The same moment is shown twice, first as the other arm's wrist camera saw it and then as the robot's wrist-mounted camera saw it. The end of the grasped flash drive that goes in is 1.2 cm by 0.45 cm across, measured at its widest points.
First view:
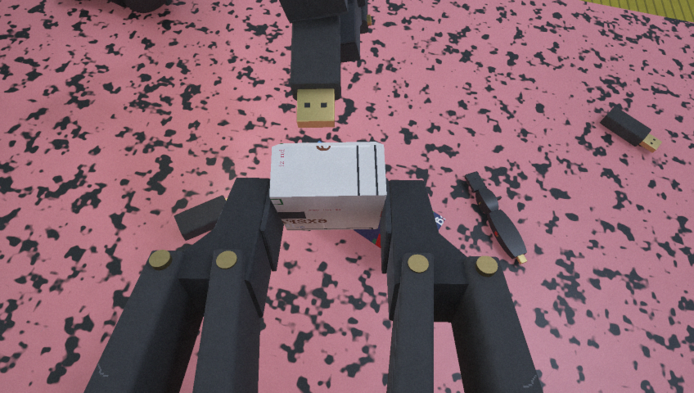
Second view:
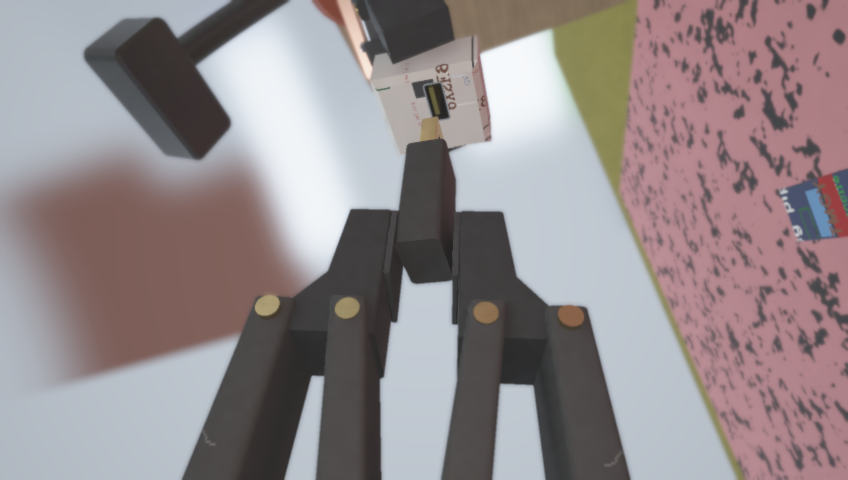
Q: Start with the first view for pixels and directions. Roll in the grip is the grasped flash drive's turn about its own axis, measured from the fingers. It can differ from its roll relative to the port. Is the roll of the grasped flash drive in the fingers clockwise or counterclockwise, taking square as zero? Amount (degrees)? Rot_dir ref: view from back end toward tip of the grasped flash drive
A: 12° counterclockwise
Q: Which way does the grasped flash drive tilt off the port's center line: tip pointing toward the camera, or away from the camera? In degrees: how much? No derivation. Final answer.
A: 0°
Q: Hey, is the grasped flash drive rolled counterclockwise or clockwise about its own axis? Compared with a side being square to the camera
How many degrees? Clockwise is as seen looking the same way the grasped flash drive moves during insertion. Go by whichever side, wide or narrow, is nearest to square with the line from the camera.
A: 4° clockwise
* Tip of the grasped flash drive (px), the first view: [315, 124]
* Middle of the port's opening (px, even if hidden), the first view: [315, 167]
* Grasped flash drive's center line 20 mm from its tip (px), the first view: [316, 72]
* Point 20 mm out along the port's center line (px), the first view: [315, 111]
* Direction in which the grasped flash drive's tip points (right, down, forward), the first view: [0.02, 0.94, -0.34]
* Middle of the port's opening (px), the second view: [437, 102]
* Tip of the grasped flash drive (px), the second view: [434, 134]
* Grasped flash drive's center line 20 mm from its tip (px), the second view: [430, 184]
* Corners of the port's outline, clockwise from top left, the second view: [423, 85], [440, 82], [449, 118], [433, 120]
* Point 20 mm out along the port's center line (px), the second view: [433, 145]
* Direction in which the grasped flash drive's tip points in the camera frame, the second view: [0.06, -0.77, 0.64]
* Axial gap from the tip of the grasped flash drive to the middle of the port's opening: 15 mm
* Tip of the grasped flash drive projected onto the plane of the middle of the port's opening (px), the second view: [437, 102]
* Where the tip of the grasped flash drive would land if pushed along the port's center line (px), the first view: [315, 167]
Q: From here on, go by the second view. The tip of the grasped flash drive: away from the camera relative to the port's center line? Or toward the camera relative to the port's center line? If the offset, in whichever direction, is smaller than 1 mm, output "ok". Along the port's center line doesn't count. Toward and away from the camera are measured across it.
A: ok
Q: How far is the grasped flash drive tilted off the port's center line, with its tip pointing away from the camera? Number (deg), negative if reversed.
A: 0
